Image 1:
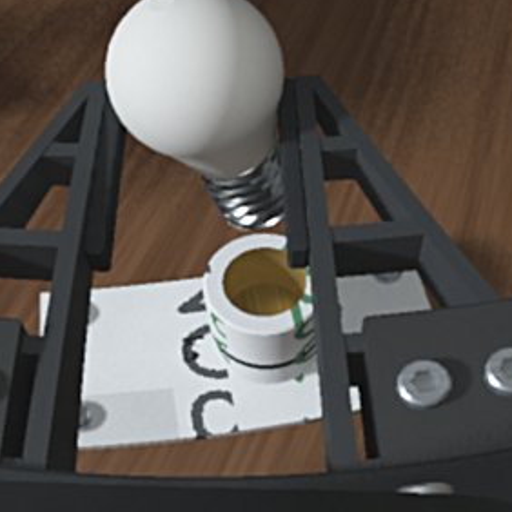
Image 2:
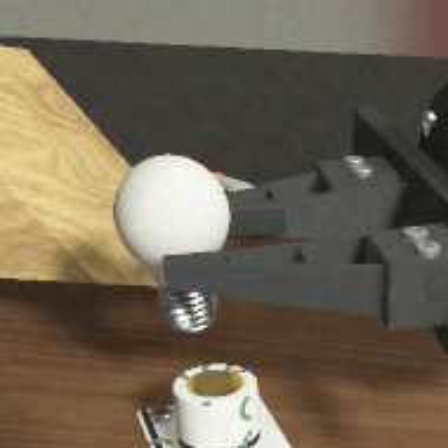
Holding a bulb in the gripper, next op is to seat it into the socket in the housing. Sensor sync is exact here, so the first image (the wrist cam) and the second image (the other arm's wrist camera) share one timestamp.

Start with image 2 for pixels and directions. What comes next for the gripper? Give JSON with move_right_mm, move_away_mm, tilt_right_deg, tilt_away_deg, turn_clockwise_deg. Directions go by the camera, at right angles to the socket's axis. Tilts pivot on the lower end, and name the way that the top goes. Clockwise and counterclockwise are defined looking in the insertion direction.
{"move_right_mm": 3.7, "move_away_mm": 0.1, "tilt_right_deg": 4, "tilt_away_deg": 17, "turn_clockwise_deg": 0}
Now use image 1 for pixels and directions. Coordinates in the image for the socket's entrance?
(264,281)
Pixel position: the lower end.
(260,200)
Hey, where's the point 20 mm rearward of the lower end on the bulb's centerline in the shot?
(211,103)
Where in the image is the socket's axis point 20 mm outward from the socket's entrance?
(260,209)
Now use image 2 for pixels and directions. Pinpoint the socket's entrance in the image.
(215,383)
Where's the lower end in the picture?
(191,314)
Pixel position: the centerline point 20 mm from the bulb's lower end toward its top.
(176,238)
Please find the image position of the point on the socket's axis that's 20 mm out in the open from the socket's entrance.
(207,300)
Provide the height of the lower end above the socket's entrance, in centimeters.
1.71
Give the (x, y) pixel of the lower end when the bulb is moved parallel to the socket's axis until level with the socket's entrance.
(198,384)
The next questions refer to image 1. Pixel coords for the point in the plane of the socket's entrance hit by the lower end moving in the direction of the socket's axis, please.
(264,261)
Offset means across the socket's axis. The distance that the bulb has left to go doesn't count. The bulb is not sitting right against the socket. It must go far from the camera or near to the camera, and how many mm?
Near to the camera, by 3.7 mm.
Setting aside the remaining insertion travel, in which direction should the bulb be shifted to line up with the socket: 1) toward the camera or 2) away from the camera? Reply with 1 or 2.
1
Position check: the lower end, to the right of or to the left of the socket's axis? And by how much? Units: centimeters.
0.02 cm right
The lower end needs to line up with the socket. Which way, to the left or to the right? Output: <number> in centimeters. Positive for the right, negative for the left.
-0.02
